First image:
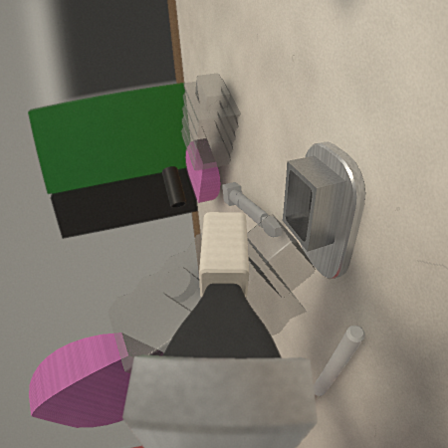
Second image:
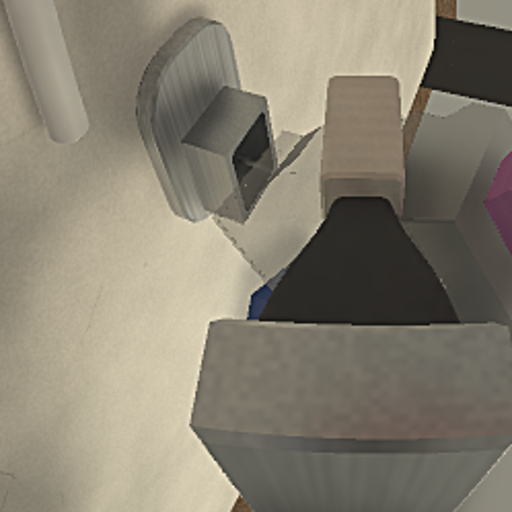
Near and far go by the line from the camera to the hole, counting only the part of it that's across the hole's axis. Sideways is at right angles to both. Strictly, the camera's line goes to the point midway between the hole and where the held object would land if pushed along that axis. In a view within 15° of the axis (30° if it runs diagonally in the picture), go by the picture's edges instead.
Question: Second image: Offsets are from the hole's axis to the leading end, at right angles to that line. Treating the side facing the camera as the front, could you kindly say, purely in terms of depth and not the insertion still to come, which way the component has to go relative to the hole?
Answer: Toward the back
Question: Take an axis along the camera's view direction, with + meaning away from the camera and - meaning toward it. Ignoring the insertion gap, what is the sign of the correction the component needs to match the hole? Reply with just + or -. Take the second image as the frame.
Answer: +
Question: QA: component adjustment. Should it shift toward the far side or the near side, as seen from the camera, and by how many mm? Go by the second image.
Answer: Far side, 7.9 mm
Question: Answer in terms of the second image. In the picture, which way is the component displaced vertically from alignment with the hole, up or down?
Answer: Down
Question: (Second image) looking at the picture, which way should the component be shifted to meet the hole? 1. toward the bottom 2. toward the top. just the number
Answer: 2
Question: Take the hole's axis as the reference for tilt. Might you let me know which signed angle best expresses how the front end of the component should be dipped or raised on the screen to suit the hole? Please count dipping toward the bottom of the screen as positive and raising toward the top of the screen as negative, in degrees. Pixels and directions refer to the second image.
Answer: -13°
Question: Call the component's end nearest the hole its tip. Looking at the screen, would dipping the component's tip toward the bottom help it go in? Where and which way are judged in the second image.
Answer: No
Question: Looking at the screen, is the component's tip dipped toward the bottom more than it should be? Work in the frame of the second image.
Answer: Yes
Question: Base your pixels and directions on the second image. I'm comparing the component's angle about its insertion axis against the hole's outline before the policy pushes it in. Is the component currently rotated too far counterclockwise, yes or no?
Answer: No.
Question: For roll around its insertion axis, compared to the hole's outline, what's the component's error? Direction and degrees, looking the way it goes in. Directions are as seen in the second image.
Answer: Clockwise 4°
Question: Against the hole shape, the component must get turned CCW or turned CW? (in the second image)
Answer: CCW
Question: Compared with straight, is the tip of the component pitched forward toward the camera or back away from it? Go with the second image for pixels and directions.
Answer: The tip is pitched back away from the camera.
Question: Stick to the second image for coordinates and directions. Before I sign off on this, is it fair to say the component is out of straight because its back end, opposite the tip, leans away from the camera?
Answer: No
